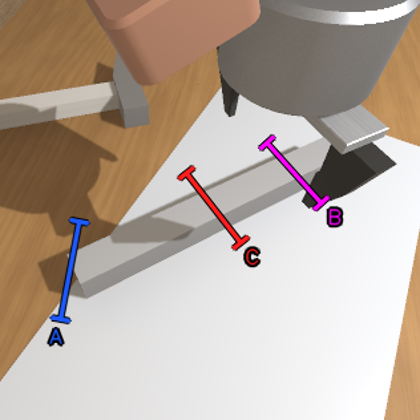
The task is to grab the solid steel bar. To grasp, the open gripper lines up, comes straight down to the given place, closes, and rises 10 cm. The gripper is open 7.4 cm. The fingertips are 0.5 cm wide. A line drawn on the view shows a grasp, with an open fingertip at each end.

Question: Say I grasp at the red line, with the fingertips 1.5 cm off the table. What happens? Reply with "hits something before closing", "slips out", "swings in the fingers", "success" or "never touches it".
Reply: success
